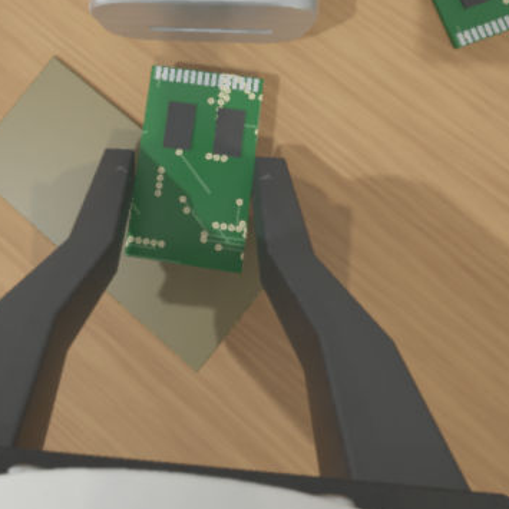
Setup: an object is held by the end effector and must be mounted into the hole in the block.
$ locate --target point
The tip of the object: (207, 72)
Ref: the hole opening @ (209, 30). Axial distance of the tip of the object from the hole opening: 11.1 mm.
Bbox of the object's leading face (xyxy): [151, 64, 263, 79]
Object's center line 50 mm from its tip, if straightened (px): (198, 250)
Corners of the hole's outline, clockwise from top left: (150, 27), (270, 30), (268, 33), (151, 29)
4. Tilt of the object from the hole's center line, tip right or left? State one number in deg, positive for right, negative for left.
5
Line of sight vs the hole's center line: 74°
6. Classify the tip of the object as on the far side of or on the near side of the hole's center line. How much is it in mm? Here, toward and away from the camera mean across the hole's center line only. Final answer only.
Far side, 4.6 mm
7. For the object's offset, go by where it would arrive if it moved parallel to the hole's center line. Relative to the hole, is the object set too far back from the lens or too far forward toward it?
Too far back from the lens, 4.6 mm.
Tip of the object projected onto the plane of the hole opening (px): (209, 34)
